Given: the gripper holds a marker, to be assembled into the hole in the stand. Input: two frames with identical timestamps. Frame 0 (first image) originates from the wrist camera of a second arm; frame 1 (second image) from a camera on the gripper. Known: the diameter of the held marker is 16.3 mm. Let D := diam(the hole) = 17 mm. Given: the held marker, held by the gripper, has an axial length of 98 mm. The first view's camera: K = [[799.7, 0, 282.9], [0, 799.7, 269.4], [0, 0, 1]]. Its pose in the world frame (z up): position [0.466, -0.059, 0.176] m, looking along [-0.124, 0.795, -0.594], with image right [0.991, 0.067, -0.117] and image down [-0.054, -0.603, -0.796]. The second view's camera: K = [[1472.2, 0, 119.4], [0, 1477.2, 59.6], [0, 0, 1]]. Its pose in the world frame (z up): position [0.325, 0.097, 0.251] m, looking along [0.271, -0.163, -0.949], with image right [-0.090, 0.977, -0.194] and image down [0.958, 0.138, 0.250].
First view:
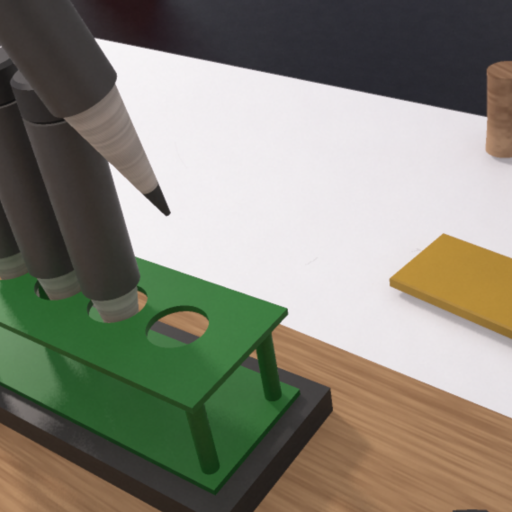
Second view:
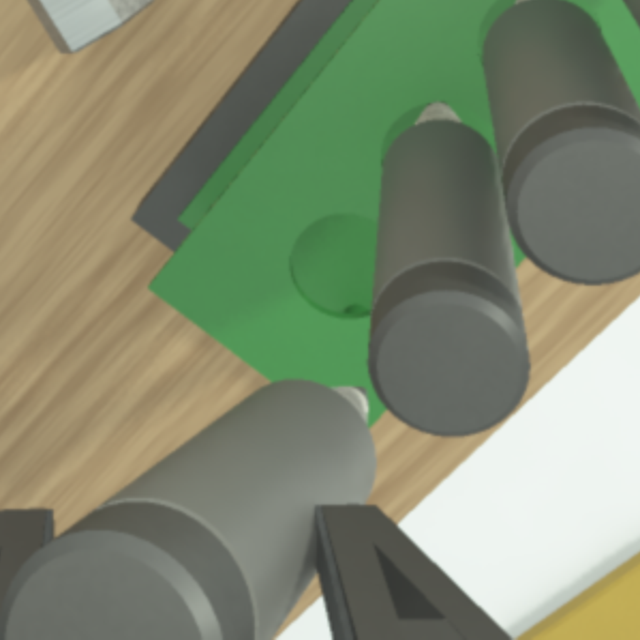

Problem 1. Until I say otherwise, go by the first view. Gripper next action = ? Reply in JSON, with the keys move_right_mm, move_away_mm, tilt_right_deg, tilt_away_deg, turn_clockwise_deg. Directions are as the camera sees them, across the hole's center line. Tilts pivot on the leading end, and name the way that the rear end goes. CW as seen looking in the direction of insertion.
{"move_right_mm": -4.6, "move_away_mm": -2.6, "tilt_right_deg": 17, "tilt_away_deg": 5, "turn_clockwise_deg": 0}
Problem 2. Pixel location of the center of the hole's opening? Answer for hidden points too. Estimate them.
(177, 325)
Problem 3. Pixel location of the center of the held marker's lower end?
(167, 213)
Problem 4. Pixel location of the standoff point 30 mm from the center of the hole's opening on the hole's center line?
(152, 232)
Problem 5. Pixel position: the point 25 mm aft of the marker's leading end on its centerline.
(114, 136)
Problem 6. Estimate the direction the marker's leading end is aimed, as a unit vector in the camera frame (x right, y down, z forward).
[0.38, 0.64, 0.67]
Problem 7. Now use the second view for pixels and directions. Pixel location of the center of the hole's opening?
(346, 266)
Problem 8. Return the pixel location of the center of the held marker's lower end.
(361, 393)
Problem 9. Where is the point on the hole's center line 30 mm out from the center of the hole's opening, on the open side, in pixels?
(335, 354)
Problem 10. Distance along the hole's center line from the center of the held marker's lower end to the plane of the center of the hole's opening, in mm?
32.5 mm
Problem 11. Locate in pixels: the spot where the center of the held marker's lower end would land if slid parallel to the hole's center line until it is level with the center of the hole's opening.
(369, 292)
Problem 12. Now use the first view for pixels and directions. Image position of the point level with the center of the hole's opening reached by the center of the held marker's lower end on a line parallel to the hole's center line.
(192, 315)
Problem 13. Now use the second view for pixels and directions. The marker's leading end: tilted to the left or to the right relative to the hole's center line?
Right
